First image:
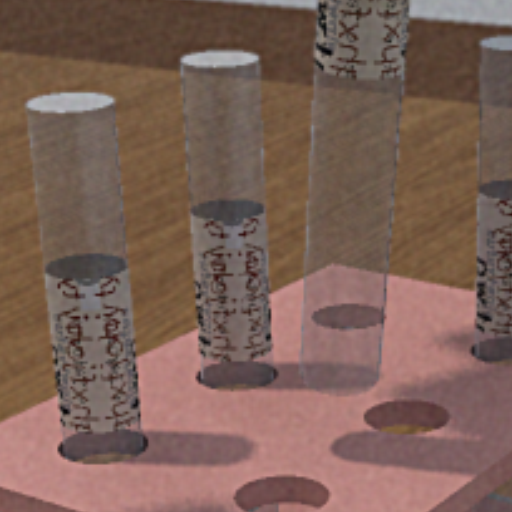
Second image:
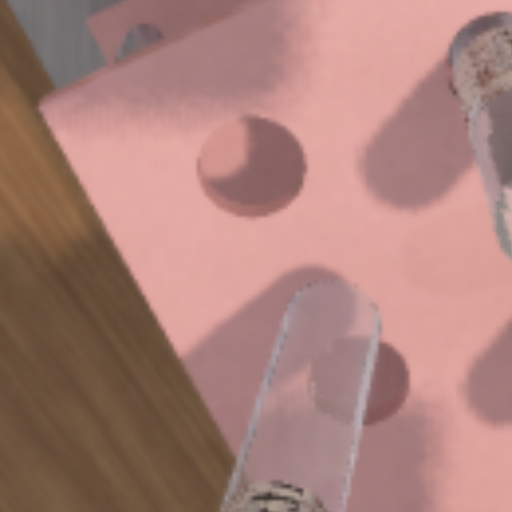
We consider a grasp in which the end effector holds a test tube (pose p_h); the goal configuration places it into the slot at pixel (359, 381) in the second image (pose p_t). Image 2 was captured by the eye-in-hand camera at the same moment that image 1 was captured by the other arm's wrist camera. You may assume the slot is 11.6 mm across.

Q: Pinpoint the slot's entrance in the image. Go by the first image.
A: (406, 416)

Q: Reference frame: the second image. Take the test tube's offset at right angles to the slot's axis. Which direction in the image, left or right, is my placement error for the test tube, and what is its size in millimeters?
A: Left, 2.6 mm

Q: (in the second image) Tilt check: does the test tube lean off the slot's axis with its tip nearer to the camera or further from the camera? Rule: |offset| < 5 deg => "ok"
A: ok

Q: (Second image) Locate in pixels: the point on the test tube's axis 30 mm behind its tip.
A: (294, 470)

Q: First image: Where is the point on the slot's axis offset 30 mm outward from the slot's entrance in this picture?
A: (405, 196)

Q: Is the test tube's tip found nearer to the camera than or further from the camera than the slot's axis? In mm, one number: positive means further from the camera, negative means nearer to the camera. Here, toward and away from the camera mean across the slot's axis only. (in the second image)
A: -12.3

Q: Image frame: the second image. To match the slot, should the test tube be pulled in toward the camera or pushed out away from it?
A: Pushed out

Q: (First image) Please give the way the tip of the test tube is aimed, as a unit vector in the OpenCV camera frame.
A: [-0.07, 0.84, 0.54]

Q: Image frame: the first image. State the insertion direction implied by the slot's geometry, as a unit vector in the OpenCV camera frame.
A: [0.01, 0.88, 0.47]

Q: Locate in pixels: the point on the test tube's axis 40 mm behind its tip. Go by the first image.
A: (359, 64)

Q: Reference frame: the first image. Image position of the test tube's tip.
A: (339, 379)

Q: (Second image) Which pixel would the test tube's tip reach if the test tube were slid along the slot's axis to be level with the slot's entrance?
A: (333, 284)

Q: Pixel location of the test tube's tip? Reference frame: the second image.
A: (334, 319)

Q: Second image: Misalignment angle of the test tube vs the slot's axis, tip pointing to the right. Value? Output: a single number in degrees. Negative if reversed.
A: 7

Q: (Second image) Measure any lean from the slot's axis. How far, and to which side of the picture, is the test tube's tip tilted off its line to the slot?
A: 7° to the right

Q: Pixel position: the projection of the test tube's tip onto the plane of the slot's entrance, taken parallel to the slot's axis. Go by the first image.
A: (340, 445)

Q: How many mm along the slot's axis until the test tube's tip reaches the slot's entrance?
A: 9.1 mm
